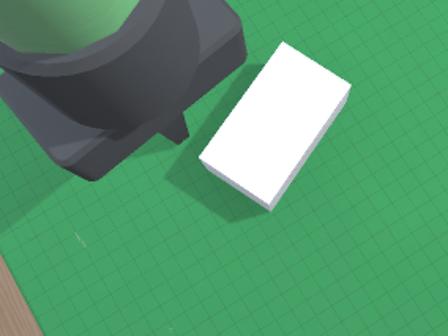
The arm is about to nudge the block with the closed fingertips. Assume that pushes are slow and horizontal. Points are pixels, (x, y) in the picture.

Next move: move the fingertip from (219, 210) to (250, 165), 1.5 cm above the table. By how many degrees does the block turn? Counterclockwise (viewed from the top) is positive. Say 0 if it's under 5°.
0

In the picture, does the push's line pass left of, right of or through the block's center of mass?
Through it

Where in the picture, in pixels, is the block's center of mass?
(276, 128)
